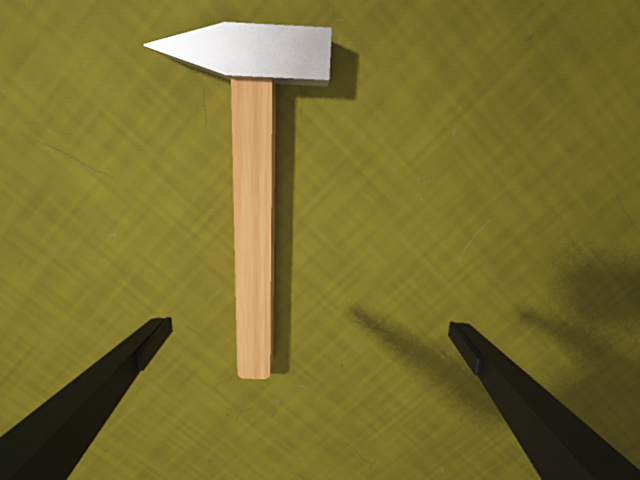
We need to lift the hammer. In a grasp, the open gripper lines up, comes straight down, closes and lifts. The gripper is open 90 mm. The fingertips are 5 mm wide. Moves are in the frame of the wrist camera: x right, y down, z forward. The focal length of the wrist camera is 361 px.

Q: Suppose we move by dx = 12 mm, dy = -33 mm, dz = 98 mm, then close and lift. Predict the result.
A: A finger hits the hammer on the way in.

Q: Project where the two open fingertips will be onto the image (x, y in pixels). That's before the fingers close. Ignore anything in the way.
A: (259, 230) and (410, 234)
